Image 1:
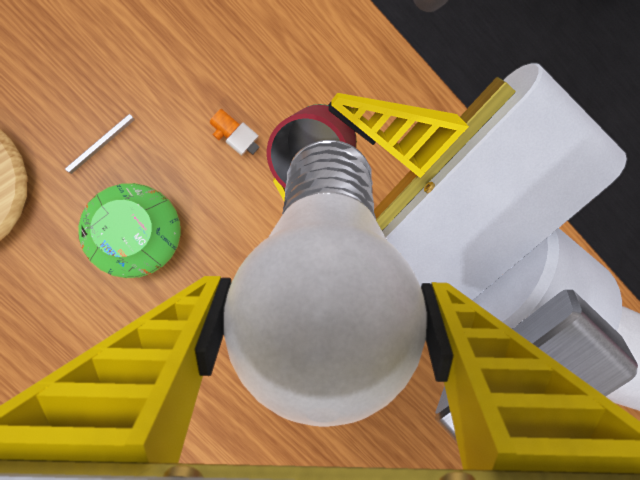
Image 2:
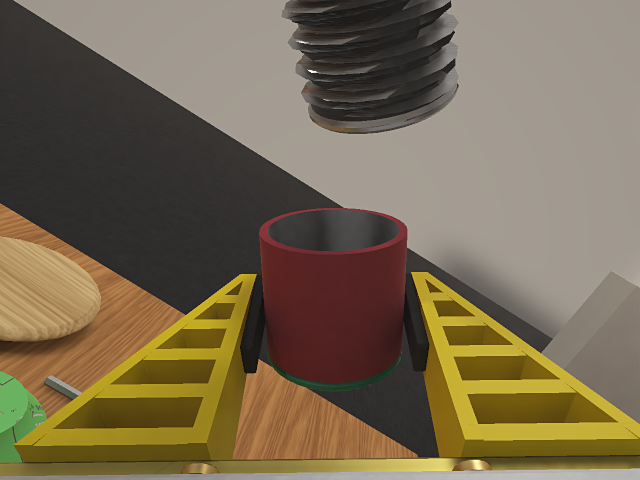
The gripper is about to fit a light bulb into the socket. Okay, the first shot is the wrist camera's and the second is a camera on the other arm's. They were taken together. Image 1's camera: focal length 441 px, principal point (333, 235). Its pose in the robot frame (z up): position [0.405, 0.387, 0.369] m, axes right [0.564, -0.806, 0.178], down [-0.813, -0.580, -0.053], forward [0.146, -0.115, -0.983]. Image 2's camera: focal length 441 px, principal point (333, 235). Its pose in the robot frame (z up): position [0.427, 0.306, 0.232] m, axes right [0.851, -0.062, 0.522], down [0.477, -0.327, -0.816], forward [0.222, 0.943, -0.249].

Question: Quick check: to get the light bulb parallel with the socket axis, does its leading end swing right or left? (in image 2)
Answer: Left
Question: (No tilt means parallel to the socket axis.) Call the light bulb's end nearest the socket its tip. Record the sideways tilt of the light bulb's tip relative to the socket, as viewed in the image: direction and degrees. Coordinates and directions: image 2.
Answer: Right, 10.2°
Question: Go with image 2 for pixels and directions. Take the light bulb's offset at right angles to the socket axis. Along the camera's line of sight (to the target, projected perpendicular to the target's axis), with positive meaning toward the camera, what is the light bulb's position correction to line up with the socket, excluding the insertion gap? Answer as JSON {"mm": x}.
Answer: {"mm": -8.8}
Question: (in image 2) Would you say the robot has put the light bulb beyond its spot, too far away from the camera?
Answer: No
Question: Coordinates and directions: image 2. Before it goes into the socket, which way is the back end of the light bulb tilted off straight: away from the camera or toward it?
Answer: The back end is tilted 19.6° toward the camera.
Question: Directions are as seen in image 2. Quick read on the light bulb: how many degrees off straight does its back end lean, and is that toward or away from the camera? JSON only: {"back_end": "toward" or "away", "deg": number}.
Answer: {"back_end": "toward", "deg": 19.6}
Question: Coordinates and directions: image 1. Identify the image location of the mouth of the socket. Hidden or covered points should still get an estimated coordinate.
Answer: (307, 156)
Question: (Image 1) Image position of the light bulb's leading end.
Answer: (329, 174)
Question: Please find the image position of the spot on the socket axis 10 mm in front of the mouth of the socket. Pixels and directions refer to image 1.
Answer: (301, 163)
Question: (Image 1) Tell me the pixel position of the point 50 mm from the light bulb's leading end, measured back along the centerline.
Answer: (326, 304)
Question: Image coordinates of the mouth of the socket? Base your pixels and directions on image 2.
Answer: (333, 227)
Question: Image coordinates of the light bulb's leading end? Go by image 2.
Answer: (381, 101)
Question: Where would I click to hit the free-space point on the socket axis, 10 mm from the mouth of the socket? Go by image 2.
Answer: (332, 180)
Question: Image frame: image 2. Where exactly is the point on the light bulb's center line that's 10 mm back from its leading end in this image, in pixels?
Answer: (372, 39)
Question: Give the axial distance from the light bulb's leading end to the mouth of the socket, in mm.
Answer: 25.5 mm
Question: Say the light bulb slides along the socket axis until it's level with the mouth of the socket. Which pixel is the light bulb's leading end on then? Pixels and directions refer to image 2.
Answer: (378, 242)
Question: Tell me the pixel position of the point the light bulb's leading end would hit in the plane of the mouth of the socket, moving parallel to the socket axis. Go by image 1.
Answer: (340, 155)
